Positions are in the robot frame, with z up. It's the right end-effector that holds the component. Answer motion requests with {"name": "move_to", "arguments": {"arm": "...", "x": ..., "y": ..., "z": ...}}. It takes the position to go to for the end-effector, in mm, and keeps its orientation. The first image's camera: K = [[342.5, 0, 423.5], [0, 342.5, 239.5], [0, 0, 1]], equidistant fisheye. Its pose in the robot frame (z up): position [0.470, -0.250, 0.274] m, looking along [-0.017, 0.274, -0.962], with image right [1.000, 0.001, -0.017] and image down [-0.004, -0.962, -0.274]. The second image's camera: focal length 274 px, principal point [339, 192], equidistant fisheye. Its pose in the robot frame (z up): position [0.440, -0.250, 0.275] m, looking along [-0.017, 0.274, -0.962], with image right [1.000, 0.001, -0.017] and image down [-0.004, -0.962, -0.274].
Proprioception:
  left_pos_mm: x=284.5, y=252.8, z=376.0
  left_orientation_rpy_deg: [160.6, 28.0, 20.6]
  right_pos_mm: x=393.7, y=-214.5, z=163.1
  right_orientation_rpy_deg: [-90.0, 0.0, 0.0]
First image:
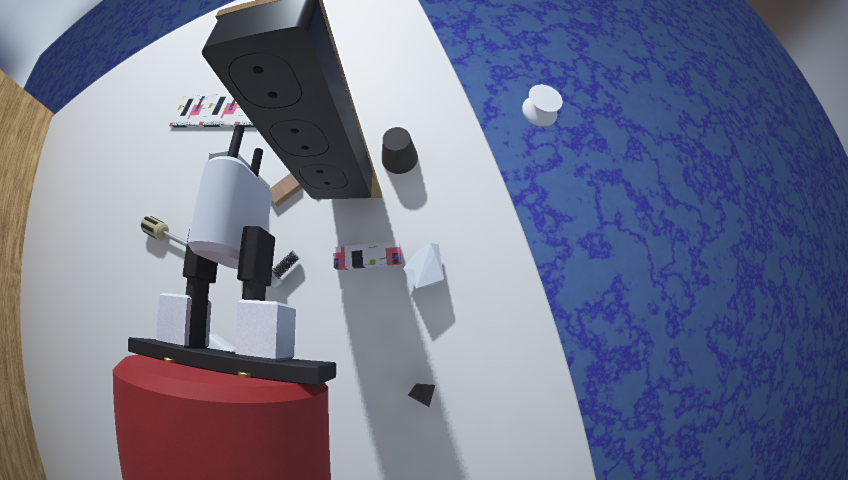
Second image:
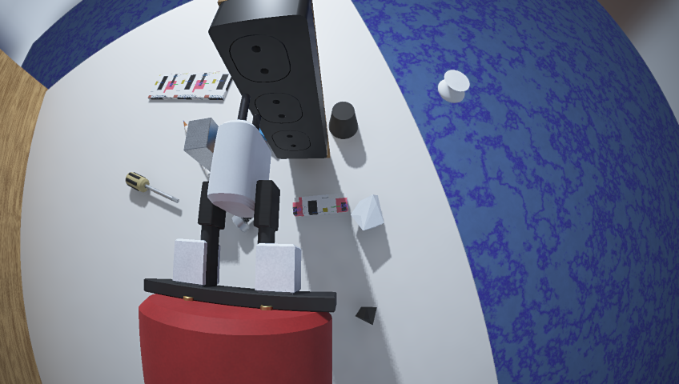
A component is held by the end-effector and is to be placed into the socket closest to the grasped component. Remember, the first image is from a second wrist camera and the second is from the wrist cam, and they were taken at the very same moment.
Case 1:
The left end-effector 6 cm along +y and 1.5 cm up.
{"name": "move_to", "arguments": {"arm": "left", "x": 284.5, "y": 312.8, "z": 391.0}}
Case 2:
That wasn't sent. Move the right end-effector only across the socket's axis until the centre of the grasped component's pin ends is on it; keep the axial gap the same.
{"name": "move_to", "arguments": {"arm": "right", "x": 393.5, "y": -214.5, "z": 163.3}}
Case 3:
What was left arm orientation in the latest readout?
[160.6, 28.0, 20.6]
